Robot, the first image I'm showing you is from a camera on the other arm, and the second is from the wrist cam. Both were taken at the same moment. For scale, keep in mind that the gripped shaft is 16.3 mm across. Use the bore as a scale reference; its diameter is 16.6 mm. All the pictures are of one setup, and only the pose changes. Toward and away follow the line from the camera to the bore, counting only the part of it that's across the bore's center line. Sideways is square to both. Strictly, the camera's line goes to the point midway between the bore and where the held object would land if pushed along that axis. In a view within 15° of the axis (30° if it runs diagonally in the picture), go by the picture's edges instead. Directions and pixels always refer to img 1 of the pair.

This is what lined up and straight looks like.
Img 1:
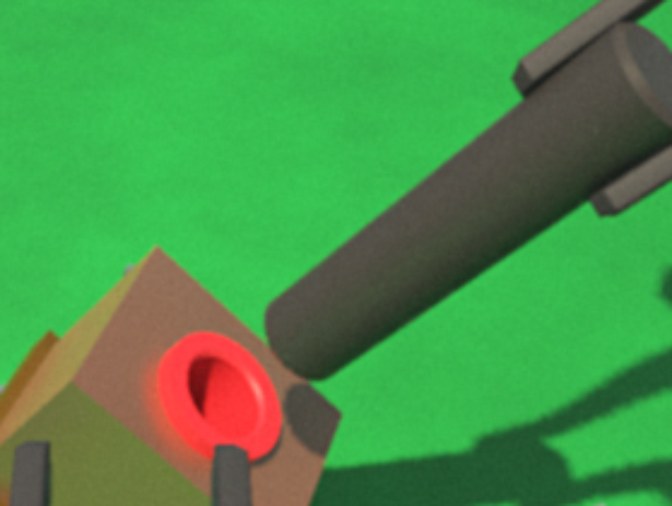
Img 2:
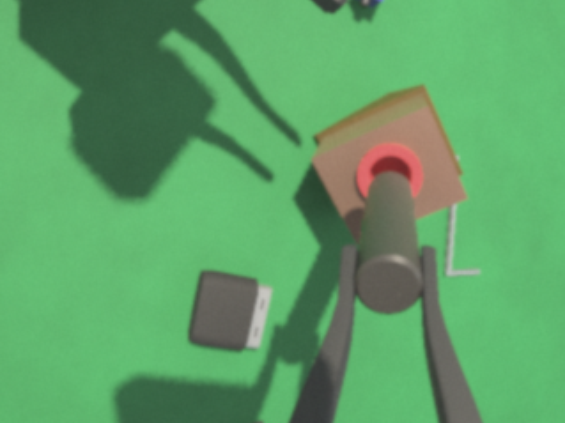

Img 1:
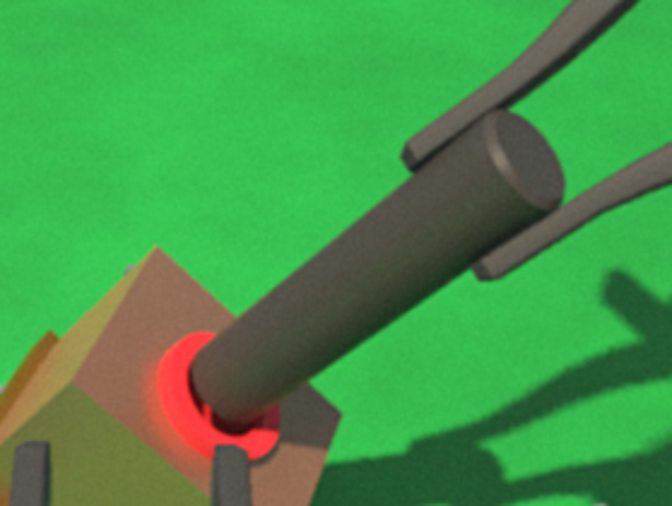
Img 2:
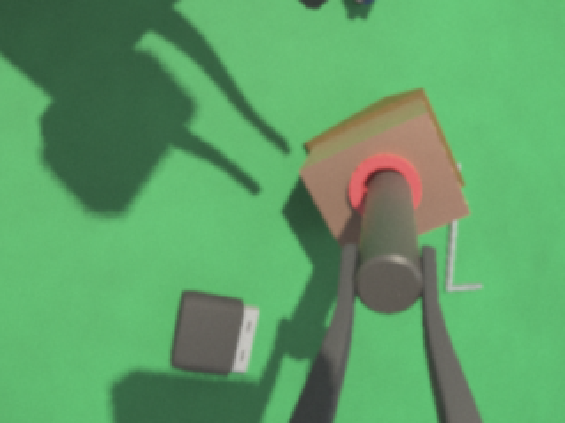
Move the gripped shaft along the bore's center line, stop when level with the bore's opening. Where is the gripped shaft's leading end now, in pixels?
(223, 385)

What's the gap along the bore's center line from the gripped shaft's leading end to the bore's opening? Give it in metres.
0.0002 m

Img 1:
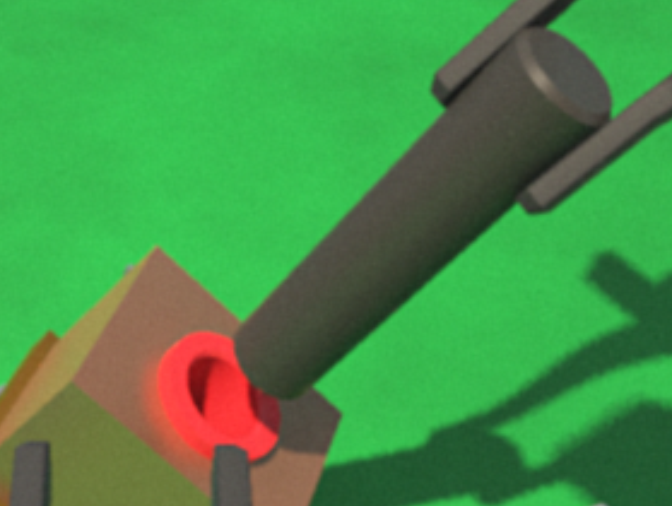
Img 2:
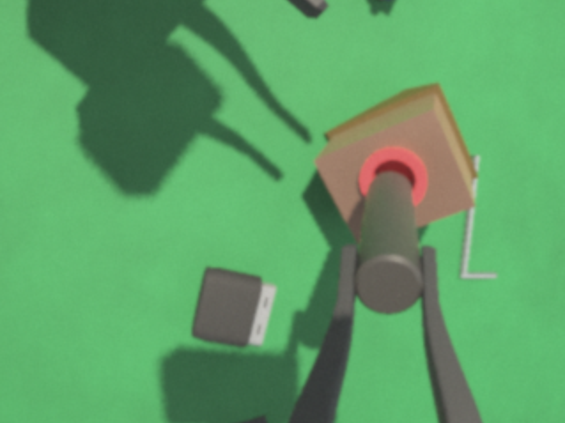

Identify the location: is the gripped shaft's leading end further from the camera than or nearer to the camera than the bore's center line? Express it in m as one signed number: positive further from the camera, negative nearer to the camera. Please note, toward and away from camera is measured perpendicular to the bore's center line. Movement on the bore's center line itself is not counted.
-0.0001

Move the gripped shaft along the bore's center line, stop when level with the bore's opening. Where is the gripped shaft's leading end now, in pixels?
(226, 394)

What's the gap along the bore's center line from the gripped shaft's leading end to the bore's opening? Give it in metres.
0.0118 m

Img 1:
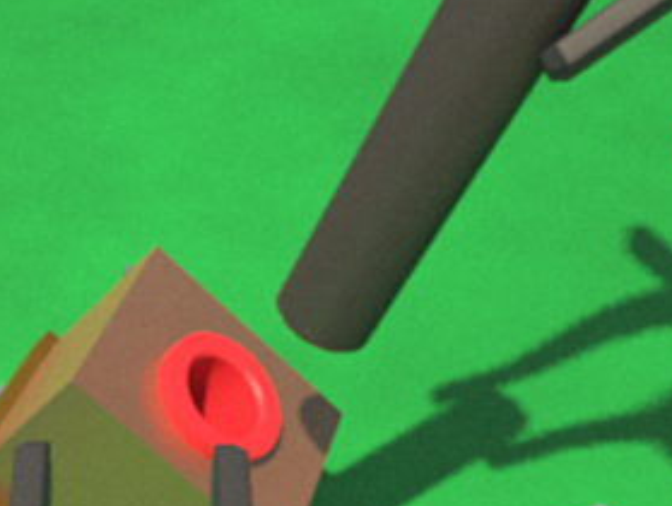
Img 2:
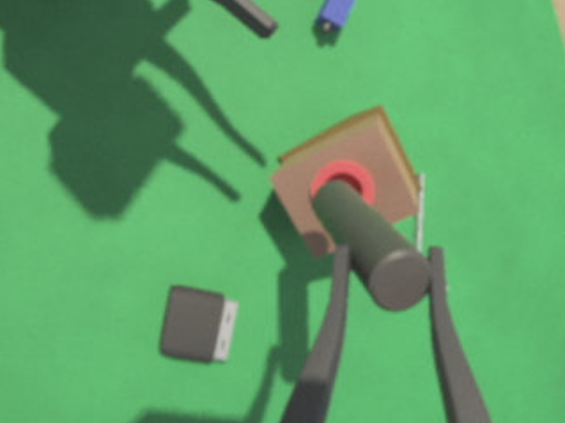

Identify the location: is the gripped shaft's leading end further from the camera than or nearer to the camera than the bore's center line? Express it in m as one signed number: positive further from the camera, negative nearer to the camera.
-0.0048

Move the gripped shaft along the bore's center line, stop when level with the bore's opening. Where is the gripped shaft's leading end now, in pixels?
(211, 403)

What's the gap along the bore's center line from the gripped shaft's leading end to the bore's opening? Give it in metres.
0.0283 m

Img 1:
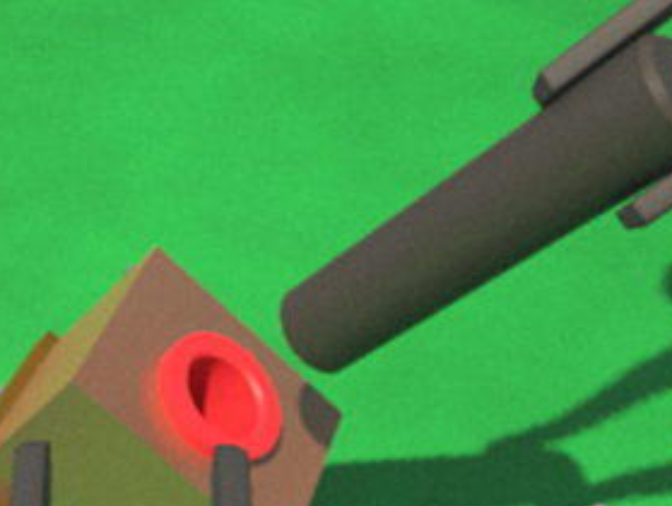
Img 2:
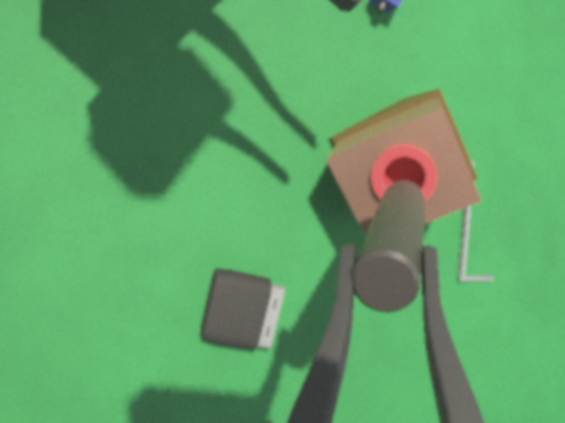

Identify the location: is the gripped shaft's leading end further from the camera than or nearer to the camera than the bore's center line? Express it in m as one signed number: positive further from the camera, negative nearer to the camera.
0.0031

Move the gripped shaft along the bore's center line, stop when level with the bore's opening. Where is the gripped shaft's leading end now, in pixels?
(236, 388)

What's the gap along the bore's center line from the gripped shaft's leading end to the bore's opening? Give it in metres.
0.0205 m
